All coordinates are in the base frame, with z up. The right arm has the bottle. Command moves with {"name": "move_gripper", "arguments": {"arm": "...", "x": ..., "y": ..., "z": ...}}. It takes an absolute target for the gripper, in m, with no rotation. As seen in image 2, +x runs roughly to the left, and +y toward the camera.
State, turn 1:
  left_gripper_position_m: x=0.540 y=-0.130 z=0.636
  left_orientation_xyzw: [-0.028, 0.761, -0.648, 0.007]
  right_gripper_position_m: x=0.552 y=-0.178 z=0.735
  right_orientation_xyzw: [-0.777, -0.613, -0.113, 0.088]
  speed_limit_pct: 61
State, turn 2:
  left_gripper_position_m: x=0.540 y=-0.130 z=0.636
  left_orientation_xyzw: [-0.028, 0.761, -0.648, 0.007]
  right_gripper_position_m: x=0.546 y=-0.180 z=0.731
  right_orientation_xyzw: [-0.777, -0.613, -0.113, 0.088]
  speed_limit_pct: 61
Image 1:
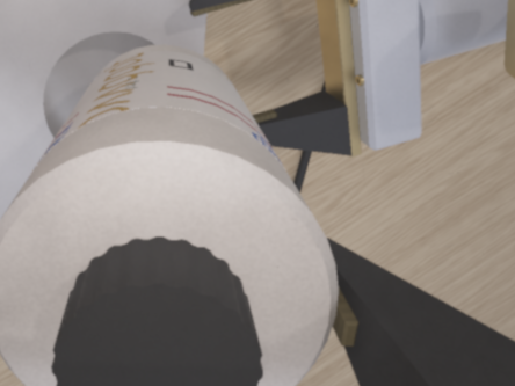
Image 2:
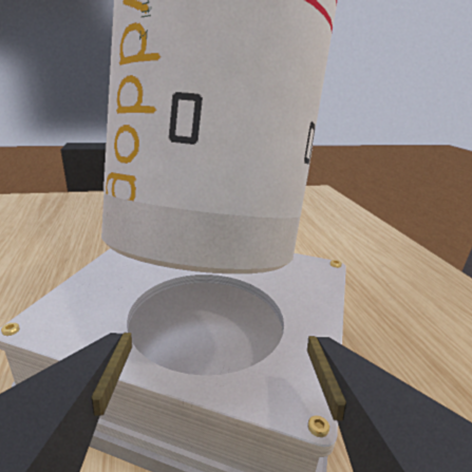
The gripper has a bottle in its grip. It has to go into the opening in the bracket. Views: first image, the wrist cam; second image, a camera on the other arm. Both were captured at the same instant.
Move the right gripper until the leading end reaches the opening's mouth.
{"name": "move_gripper", "arguments": {"arm": "right", "x": 0.544, "y": -0.191, "z": 0.693}}
